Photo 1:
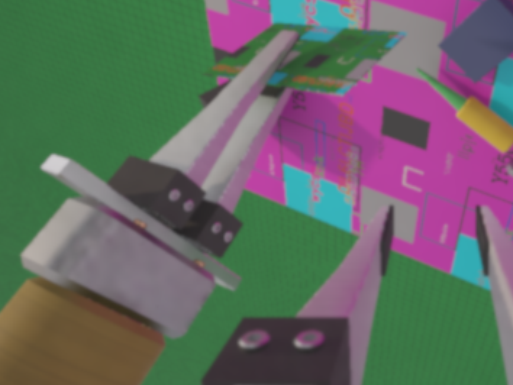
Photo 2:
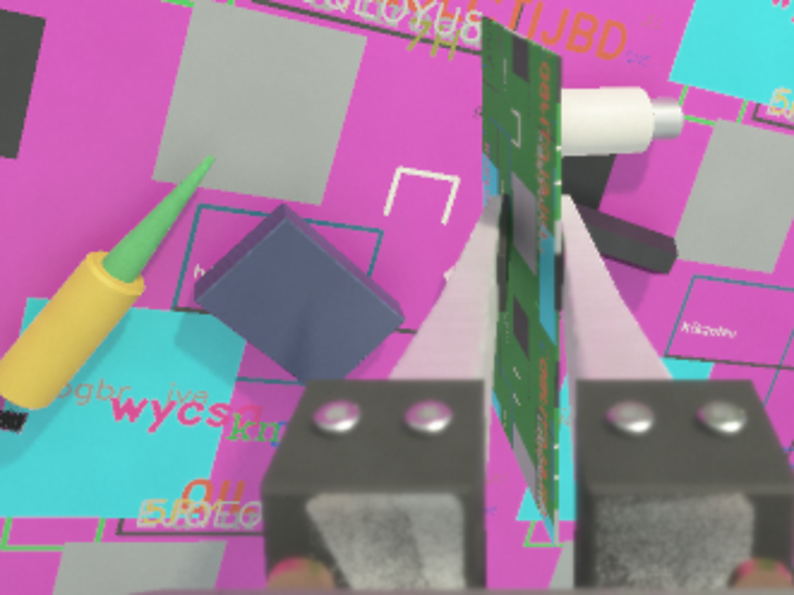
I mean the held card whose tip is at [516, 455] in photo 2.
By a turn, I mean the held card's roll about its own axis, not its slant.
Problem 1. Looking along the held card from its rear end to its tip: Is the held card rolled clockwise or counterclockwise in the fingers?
counterclockwise
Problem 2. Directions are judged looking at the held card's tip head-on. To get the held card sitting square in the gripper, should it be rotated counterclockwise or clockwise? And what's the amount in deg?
16° counterclockwise
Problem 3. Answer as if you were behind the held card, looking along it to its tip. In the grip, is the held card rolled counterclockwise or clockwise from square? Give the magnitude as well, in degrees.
16° counterclockwise
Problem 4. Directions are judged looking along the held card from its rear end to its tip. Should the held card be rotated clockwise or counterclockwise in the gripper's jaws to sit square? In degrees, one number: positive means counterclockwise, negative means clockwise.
-16
